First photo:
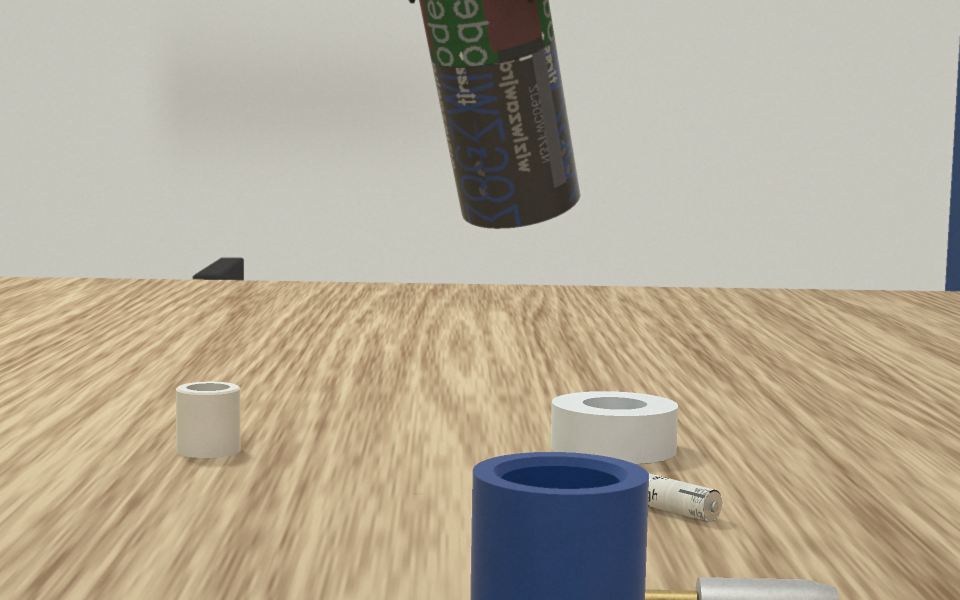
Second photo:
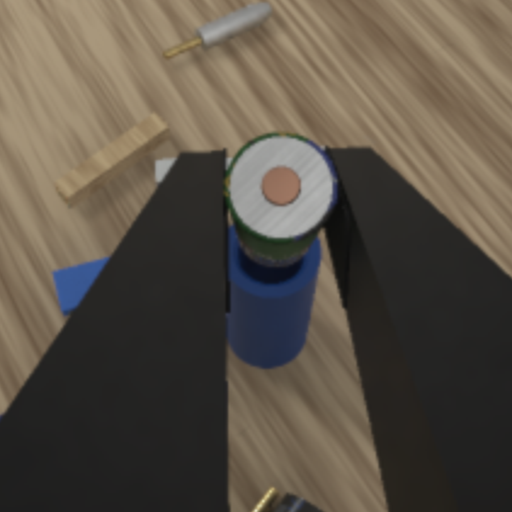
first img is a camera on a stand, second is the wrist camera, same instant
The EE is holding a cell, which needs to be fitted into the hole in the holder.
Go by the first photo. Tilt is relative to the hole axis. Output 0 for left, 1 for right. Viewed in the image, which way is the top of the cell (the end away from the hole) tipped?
0
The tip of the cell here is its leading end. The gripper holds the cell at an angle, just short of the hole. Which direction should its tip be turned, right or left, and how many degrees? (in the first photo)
Left, 10 degrees
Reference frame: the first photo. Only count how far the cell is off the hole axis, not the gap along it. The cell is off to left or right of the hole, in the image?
Left
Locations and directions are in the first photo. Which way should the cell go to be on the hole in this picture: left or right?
right
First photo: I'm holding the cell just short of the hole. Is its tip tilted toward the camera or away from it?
Away from the camera.
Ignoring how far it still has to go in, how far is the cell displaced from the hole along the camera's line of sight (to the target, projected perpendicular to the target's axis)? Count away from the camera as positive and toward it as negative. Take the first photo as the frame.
-12.9 mm
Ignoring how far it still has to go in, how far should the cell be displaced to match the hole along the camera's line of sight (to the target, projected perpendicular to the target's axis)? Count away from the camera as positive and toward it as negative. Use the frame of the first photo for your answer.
+12.9 mm
